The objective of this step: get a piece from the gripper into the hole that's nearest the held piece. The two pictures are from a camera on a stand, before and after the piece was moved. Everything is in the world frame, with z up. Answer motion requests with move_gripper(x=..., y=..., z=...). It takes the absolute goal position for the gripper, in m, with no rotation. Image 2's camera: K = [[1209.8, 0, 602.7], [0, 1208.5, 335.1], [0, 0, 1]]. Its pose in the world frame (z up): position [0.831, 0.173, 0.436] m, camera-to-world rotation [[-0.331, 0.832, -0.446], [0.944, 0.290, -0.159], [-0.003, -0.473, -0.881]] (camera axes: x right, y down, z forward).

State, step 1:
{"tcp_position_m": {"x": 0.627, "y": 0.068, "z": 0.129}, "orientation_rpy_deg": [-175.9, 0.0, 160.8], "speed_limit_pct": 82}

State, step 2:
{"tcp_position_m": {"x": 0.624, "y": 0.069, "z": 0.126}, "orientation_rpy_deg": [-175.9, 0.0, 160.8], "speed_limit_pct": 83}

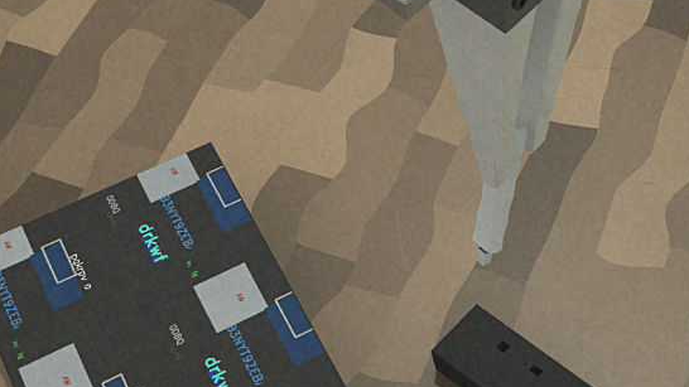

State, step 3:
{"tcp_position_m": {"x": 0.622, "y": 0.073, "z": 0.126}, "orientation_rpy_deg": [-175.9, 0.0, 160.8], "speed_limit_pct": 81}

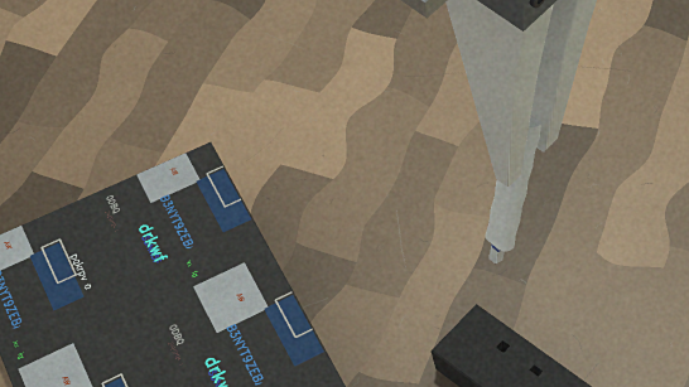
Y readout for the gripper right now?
0.073
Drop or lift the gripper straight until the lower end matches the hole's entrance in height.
move_gripper(x=0.622, y=0.073, z=0.059)
